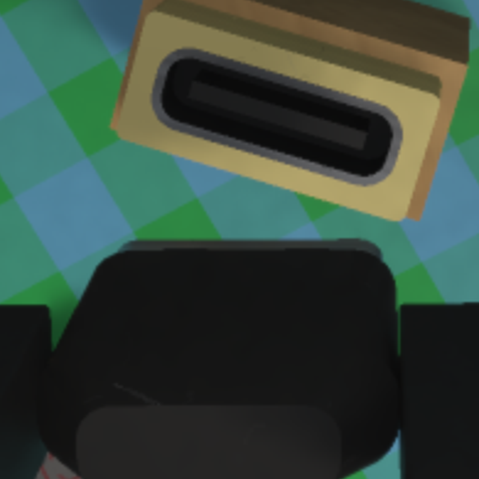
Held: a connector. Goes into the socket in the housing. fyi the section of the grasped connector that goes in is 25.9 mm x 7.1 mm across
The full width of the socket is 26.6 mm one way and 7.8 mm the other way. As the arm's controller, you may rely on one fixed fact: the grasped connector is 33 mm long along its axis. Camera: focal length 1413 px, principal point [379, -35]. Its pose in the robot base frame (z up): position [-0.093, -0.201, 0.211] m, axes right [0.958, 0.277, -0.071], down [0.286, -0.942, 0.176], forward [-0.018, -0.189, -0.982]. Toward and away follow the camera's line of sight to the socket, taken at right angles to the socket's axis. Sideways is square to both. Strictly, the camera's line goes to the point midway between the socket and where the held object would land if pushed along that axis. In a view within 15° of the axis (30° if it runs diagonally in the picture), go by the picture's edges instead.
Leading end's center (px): [249, 272]
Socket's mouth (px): [276, 117]
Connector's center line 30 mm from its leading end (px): [213, 429]
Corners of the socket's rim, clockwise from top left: [172, 51], [398, 119], [379, 182], [155, 115]
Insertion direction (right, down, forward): [0.07, -0.18, 0.98]
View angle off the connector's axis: 23 deg
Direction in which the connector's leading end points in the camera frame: [0.00, -0.18, 0.98]
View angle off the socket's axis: 18 deg
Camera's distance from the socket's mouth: 16.1 cm
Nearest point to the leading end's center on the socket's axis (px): [238, 191]
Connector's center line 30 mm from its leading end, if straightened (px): [185, 426]
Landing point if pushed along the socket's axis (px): [285, 186]
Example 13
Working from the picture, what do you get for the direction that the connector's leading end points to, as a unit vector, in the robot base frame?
[-0.07, -0.01, -1.00]
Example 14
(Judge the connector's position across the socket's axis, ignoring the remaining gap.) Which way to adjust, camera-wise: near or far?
Near.
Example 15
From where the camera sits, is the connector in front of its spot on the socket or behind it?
behind
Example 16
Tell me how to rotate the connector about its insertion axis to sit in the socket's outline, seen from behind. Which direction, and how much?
Clockwise, 16 degrees
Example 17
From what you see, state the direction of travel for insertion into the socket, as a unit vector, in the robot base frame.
[0.00, 0.00, -1.00]
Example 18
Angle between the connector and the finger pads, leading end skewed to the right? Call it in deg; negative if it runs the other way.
0
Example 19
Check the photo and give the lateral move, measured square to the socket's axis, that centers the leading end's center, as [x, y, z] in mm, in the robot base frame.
[-3.2, 7.6, 0.0]
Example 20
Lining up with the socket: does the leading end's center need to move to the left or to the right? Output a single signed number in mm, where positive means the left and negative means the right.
4
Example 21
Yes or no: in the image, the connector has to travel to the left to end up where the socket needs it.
Yes
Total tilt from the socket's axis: 4 deg
